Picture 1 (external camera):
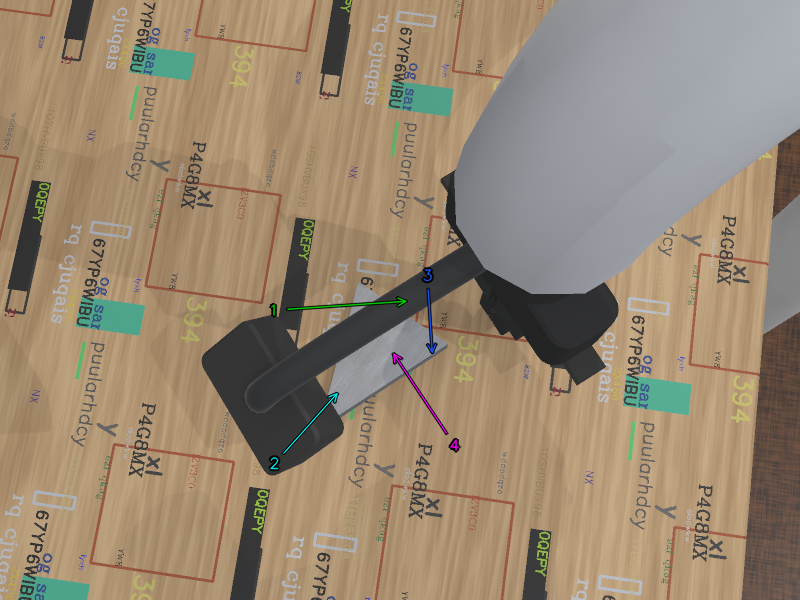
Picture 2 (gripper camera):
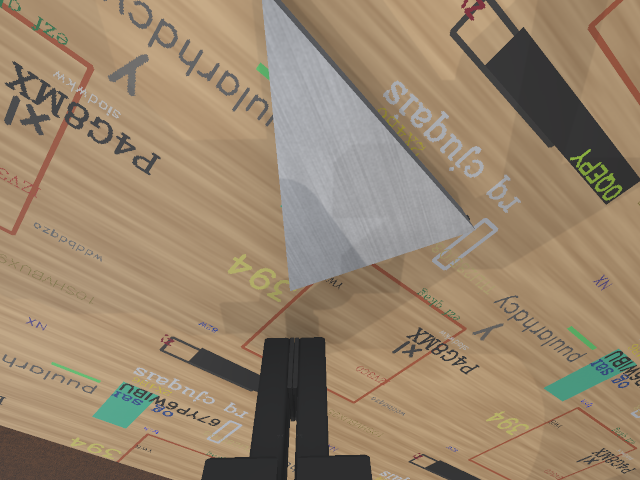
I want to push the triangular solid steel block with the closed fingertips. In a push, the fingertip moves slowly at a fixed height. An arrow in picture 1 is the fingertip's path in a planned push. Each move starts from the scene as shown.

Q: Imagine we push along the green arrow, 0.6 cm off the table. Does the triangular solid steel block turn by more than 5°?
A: Yes

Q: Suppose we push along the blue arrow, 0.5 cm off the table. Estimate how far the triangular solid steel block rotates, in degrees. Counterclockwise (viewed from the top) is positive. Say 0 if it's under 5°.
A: -29
